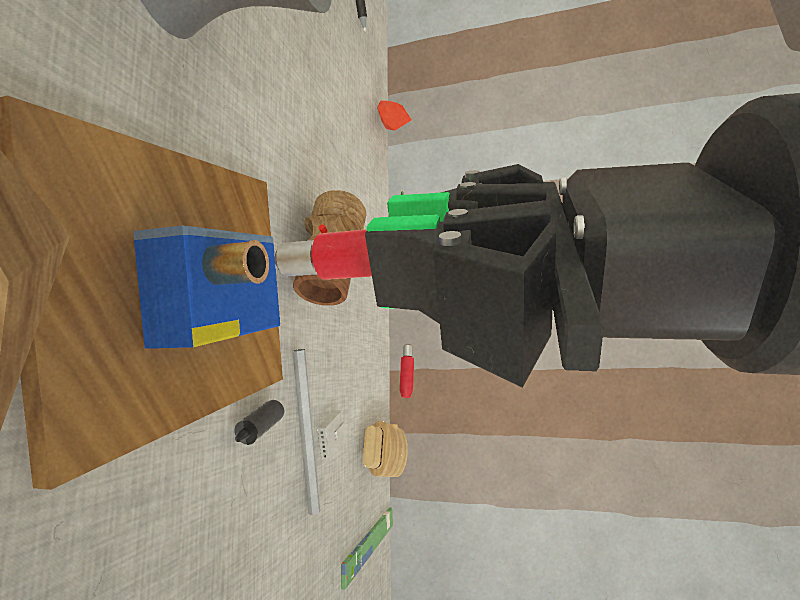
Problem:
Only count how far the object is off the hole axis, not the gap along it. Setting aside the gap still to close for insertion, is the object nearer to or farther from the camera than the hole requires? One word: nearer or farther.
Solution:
nearer
